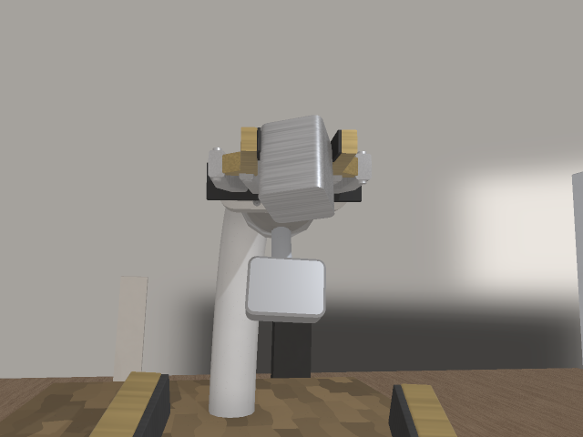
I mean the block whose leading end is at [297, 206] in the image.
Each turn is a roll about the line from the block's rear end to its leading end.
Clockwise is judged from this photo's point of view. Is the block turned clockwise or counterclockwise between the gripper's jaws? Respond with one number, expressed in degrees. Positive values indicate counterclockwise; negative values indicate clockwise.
+19
